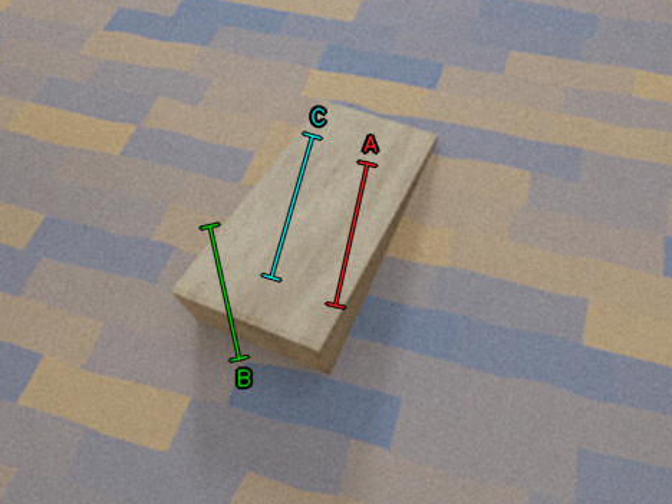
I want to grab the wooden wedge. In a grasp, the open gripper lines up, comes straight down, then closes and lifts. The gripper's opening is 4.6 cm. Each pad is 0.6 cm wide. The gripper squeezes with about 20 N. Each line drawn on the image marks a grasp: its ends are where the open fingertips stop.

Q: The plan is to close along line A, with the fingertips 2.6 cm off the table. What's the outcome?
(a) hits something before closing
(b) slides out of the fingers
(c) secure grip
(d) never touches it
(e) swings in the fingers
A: d
